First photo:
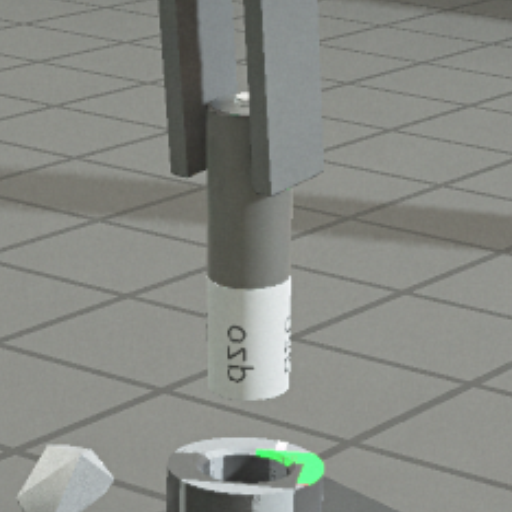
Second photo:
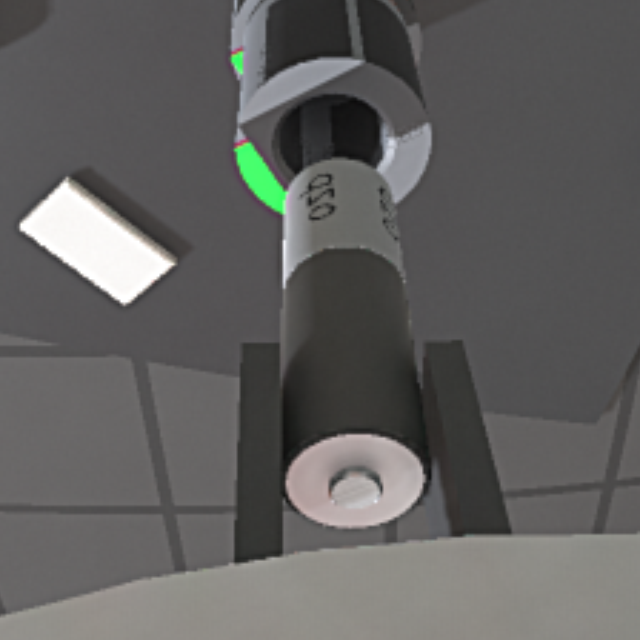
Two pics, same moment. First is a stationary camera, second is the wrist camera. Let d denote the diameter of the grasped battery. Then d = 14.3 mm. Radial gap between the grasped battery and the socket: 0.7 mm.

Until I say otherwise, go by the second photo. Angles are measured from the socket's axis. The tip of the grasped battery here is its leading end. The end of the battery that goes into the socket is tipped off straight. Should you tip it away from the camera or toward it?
toward
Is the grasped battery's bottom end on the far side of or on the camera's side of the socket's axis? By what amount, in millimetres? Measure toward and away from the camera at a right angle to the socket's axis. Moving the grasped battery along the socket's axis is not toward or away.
0.1 mm to the far side
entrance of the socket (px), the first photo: (245,464)
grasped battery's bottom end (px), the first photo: (248,386)
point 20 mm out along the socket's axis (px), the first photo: (249,357)
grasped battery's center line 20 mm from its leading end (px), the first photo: (248,277)
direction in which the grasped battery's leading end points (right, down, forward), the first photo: [-0.01, 0.88, 0.48]
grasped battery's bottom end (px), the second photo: (338,204)
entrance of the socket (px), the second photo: (333,145)
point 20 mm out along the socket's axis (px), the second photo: (339,228)
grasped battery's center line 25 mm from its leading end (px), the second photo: (346,321)
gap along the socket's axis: 14.6 mm
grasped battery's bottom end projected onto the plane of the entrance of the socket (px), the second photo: (334,145)
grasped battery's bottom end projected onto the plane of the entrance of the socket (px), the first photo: (245,464)
